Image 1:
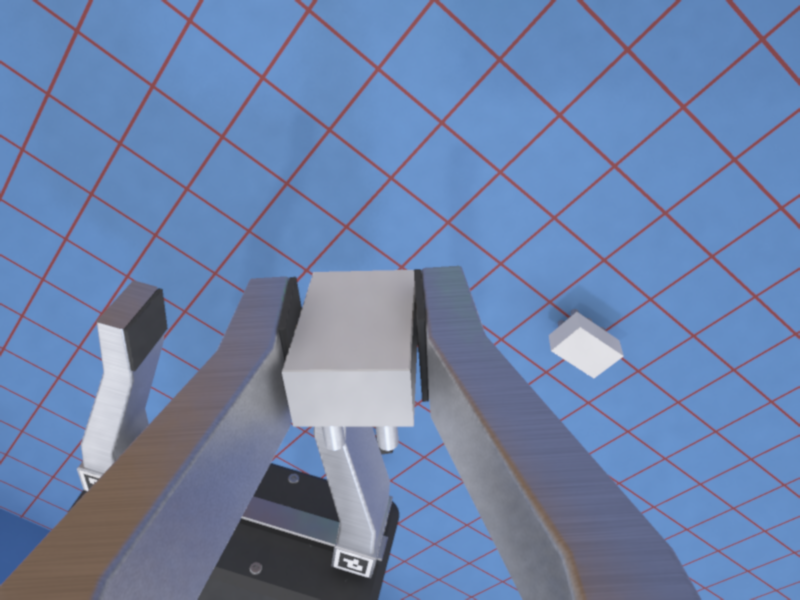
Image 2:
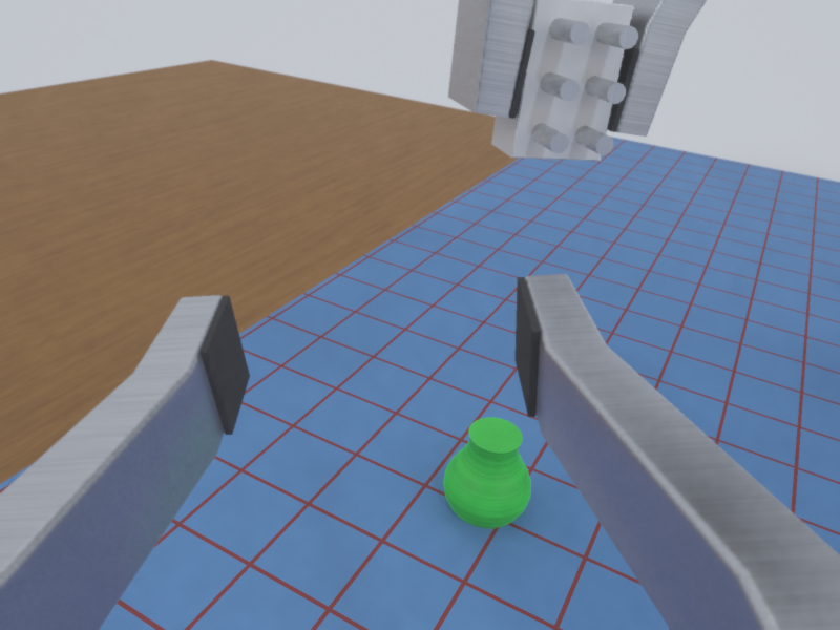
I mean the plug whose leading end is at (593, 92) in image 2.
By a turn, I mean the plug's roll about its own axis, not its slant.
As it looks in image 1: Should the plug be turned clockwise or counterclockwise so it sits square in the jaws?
counterclockwise
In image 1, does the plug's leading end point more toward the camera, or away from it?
away
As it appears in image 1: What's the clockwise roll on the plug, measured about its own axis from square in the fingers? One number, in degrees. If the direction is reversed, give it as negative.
4
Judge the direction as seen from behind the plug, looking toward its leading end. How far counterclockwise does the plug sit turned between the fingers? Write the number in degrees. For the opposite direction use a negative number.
-4
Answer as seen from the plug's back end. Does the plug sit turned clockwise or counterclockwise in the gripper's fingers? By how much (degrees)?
4° clockwise
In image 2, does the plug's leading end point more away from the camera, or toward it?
toward
